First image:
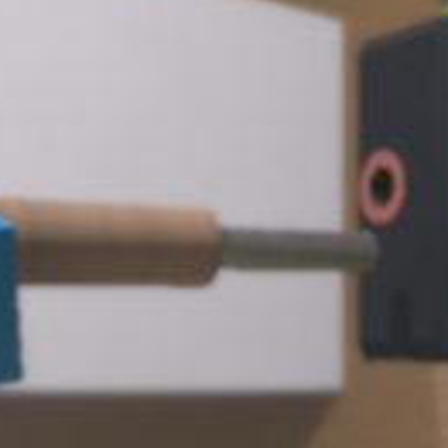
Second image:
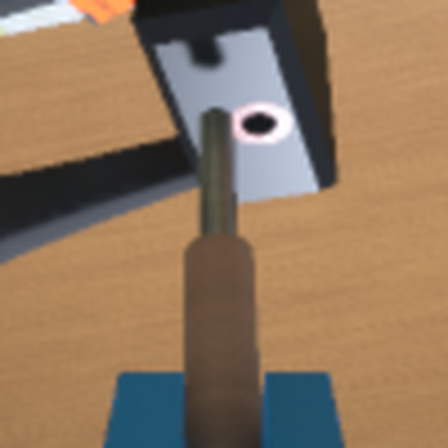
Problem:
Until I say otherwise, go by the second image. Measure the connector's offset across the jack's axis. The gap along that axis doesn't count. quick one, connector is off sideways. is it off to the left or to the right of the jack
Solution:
to the left
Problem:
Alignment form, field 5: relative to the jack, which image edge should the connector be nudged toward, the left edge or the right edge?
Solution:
Right edge
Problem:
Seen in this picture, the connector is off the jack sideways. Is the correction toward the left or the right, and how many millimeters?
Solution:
Toward the right, 5.1 mm
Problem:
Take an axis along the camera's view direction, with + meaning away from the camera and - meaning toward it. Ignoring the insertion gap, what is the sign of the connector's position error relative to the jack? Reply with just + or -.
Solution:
-
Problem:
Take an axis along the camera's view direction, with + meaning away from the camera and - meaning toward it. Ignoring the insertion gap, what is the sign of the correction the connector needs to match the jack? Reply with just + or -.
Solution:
+
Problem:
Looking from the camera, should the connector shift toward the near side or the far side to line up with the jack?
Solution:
Far side
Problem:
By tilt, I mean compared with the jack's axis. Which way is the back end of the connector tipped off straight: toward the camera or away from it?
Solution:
The back end is tipped toward the camera.
